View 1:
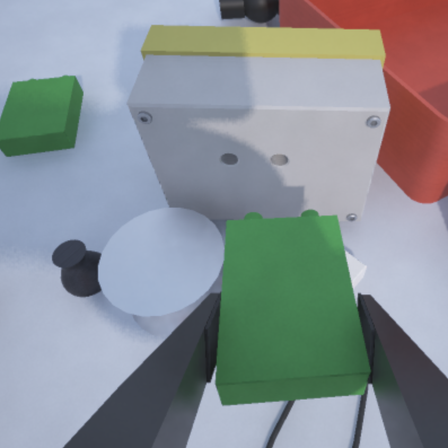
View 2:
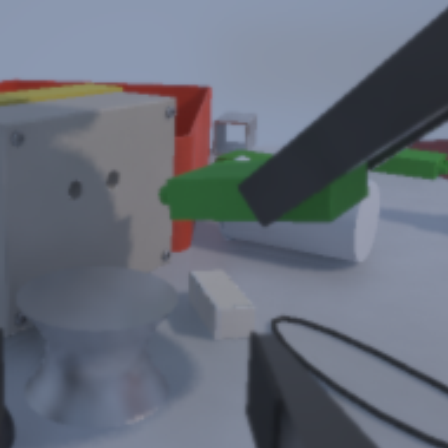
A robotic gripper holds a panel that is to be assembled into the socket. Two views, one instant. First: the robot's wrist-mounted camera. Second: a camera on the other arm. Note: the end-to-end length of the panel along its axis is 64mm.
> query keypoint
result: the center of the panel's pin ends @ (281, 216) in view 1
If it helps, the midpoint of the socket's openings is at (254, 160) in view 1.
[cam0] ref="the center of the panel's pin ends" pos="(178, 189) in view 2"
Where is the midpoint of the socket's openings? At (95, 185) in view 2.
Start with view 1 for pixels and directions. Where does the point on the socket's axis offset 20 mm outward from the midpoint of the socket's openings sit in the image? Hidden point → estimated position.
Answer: (250, 197)
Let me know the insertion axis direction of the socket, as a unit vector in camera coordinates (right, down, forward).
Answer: [0.00, -0.80, 0.60]
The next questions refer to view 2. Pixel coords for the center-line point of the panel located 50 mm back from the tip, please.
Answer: (307, 187)
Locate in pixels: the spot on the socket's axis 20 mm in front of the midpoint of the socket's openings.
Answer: (136, 194)
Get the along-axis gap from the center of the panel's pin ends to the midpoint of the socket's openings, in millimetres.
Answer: 29.7 mm
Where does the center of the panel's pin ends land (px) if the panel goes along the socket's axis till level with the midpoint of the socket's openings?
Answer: (116, 176)
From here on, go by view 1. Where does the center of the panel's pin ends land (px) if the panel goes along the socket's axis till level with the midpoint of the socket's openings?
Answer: (283, 159)
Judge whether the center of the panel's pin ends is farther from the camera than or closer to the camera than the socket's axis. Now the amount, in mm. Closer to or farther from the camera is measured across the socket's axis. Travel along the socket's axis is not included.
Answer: closer, 2.2 mm
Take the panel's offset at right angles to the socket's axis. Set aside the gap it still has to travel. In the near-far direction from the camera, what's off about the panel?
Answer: It's too near the camera.
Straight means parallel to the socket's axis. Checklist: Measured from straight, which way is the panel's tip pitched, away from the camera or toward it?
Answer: The tip is pitched 10° away from the camera.
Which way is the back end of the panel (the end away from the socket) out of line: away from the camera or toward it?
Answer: Toward it
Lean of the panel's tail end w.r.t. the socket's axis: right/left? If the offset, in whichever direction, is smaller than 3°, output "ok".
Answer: right
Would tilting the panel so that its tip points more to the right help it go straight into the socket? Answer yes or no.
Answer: yes
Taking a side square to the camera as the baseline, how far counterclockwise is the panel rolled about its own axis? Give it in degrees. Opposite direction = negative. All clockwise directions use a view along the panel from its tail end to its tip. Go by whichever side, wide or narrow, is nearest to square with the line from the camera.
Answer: -2
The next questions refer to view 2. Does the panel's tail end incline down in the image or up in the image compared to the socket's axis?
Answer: up
